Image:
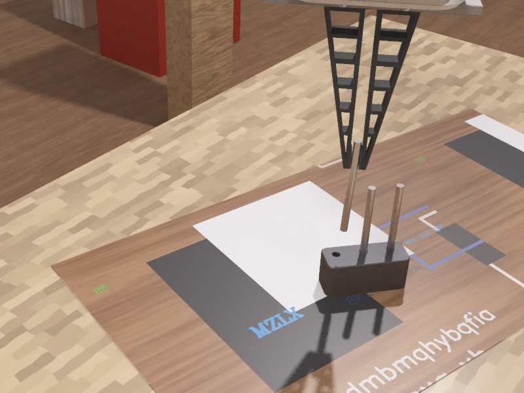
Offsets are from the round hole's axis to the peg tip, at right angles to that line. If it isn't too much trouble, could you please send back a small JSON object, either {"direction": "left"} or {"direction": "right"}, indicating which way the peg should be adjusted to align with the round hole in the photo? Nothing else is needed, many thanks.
{"direction": "left"}
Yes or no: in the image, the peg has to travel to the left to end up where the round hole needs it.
Yes
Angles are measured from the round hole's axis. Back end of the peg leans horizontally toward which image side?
Right
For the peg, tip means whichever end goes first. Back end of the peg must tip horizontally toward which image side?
Left
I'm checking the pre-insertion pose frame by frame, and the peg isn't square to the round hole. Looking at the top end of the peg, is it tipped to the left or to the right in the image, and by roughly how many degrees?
To the right, about 2°
